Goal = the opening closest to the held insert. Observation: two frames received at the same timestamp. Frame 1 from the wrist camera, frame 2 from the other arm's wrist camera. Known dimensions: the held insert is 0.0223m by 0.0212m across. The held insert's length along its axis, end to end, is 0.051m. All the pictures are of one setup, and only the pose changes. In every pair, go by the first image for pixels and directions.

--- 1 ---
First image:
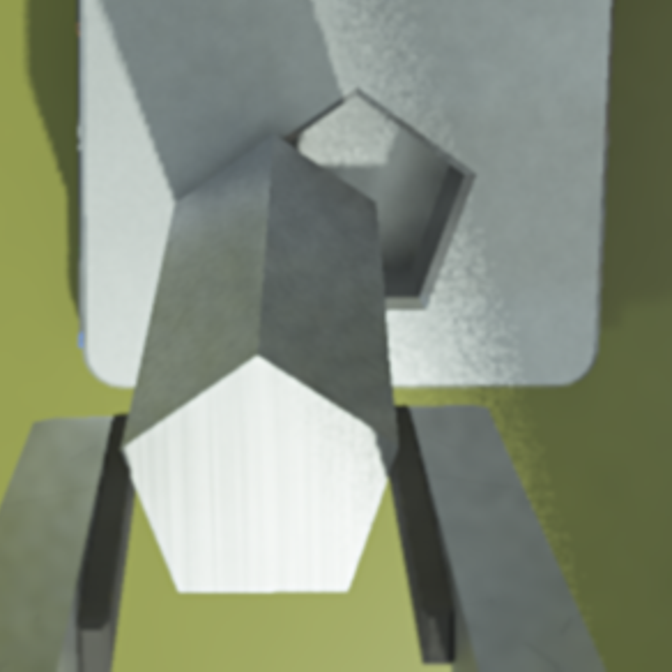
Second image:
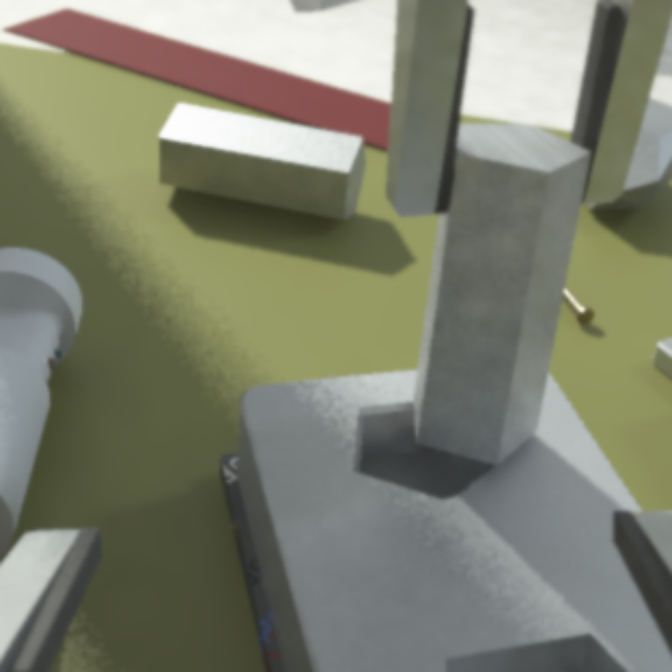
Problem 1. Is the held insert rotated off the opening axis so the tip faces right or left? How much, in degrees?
3° right
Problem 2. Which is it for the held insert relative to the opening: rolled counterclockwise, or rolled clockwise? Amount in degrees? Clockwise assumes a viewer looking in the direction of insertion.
2° counterclockwise
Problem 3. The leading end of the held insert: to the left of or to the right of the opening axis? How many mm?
9.0 mm left
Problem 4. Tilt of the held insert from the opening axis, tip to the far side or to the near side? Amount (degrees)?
4° to the near side

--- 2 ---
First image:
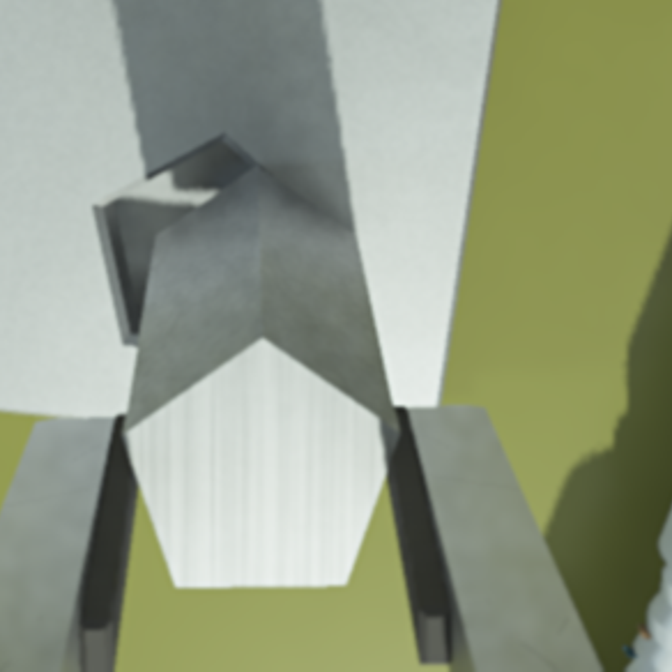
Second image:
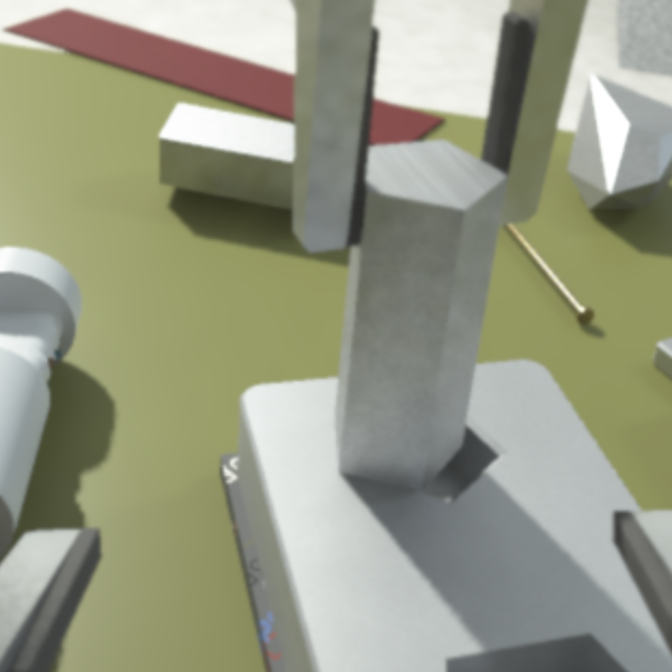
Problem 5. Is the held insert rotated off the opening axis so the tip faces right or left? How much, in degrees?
0°
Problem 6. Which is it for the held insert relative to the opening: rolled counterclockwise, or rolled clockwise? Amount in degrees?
7° counterclockwise
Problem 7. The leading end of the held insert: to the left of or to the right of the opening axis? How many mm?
5.3 mm right
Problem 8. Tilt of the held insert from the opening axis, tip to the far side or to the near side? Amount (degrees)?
1° to the far side

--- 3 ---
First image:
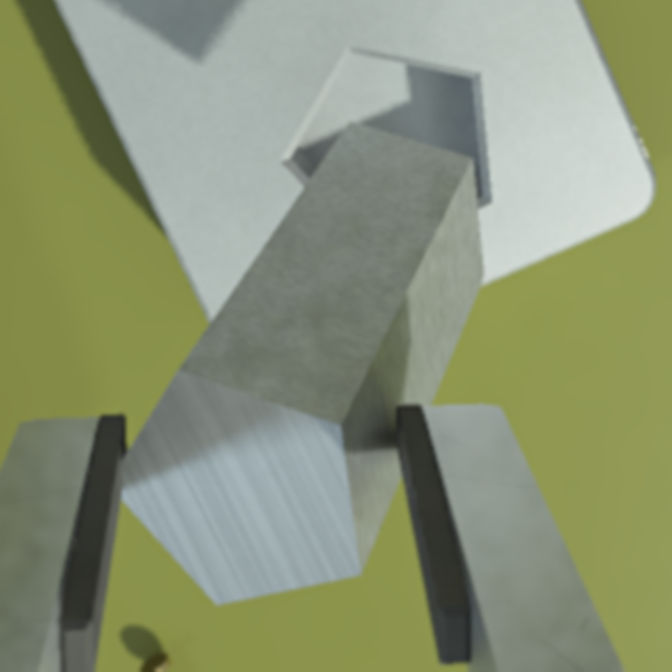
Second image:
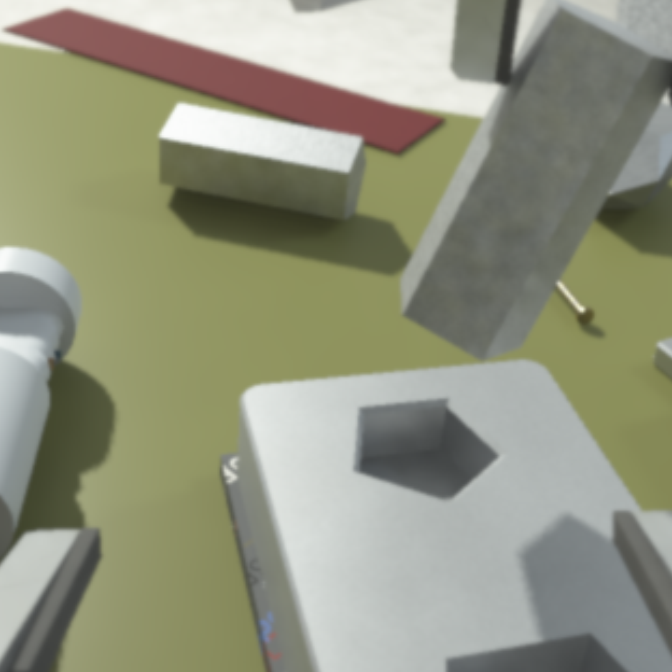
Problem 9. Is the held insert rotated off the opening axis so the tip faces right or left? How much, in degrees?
21° right
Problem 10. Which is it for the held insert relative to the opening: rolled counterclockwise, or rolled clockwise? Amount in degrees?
0°
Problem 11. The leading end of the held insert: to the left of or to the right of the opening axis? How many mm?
2.2 mm left
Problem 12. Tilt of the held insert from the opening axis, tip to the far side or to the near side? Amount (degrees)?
5° to the near side

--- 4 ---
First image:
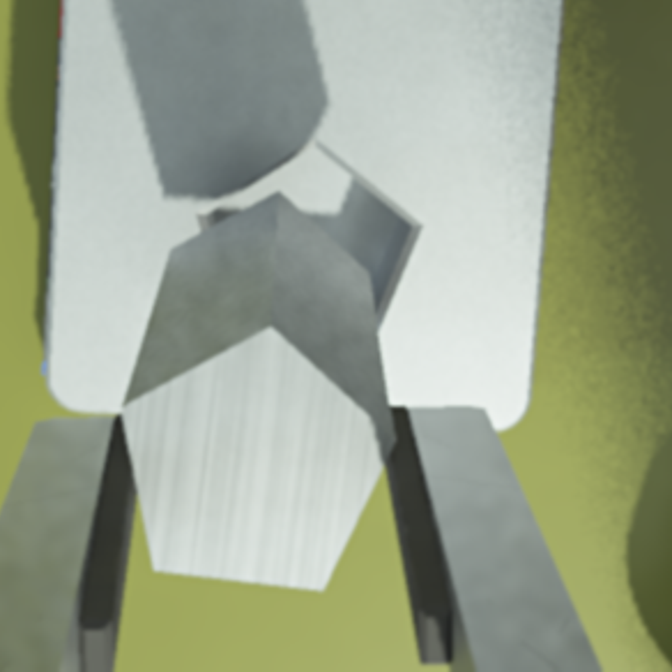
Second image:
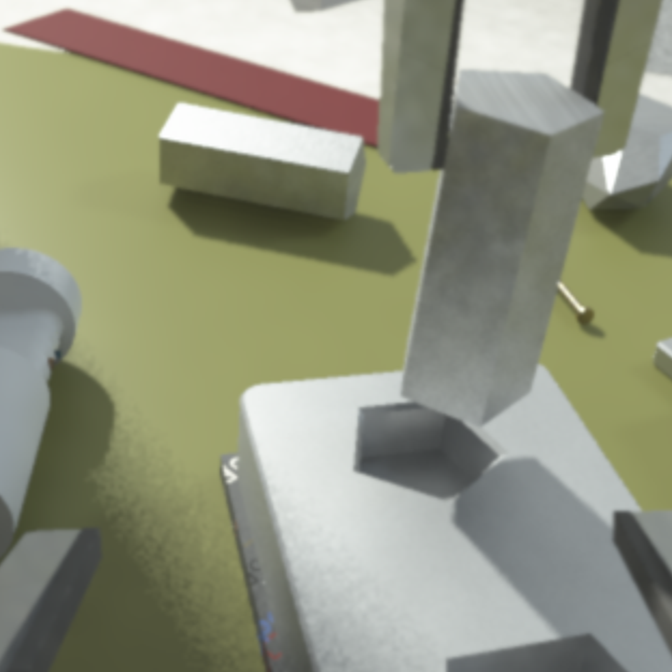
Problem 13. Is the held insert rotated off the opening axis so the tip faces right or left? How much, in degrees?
2° right
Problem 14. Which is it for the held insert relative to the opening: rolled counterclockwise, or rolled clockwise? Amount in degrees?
4° clockwise
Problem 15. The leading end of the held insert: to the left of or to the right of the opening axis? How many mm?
5.2 mm left
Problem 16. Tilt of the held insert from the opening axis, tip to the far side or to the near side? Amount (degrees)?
3° to the far side

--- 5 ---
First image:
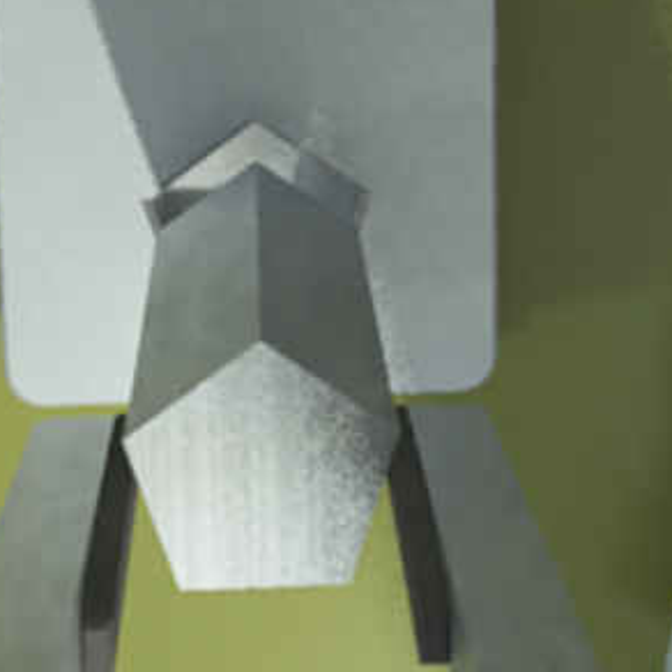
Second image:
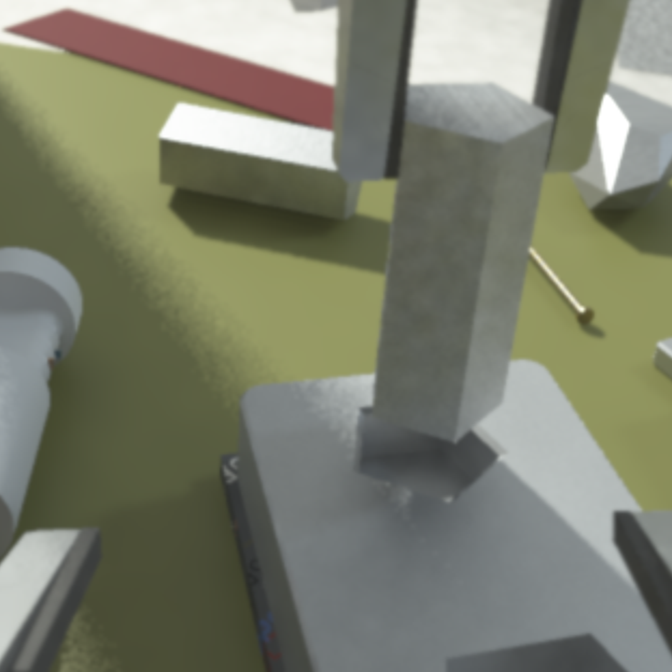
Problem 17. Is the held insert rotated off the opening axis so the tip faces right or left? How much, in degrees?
0°
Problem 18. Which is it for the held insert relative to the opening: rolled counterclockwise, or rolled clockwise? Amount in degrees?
0°
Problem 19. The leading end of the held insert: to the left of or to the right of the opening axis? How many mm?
0.0 mm
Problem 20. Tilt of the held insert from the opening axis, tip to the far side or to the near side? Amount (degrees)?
0°
